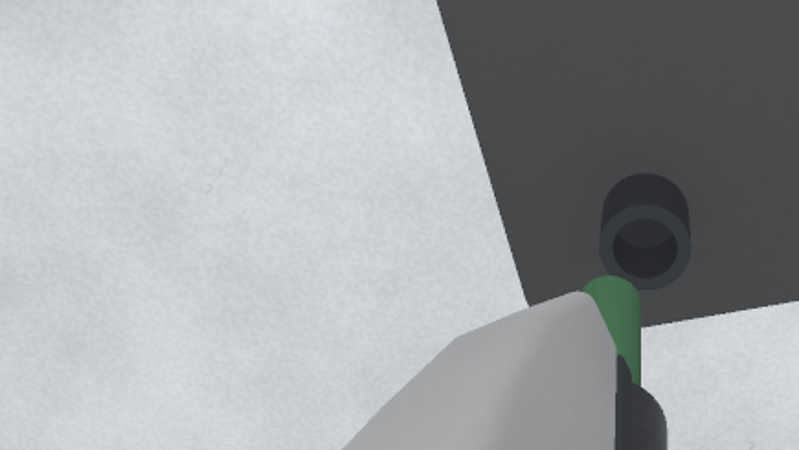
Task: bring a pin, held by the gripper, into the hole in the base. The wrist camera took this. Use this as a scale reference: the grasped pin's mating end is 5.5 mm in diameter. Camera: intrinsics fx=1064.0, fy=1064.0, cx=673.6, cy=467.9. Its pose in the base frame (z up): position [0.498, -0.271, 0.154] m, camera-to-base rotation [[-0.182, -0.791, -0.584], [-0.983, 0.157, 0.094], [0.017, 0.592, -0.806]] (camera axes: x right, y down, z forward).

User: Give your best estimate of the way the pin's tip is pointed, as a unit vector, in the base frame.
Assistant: [0.01, 0.00, -1.00]

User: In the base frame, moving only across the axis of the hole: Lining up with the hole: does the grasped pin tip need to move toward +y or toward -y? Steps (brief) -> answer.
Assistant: Move to the right ≈ 3.0 mm, along [-0.24, -0.97, 0.00]
Move away from the viewer ≈ -1.4 mm, along [-0.97, 0.24, 0.00]
y: 3.0 × -0.97 + -1.4 × 0.24 = -3.2 mm
So: -y

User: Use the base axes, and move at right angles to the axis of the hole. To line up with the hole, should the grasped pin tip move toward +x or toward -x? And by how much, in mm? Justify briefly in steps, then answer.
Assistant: Move to the right ≈ 3.0 mm, along [-0.24, -0.97, 0.00]
Move away from the viewer ≈ -1.4 mm, along [-0.97, 0.24, 0.00]
x: 3.0 × -0.24 + -1.4 × -0.97 = 0.6 mm
So: 0.6 mm +x

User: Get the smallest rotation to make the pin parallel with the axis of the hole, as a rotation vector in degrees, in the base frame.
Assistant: [0, 1, 0]

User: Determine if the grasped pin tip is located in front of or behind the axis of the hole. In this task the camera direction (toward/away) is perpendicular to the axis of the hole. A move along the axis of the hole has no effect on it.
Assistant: Behind

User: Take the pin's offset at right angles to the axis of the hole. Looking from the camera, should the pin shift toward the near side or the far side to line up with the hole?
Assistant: Near side

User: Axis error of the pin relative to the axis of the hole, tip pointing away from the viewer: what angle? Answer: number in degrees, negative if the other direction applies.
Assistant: -1

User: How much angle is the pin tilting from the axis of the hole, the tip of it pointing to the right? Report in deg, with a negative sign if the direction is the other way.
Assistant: 0

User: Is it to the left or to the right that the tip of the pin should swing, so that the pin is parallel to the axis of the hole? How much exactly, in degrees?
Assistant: 0°
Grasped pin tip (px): [609, 303]
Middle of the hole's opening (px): [645, 248]
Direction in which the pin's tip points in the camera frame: [-0.02, -0.60, 0.80]
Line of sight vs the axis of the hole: 25°
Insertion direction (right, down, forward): [-0.02, -0.59, 0.81]
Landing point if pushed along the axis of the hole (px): [612, 261]
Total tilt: 1°
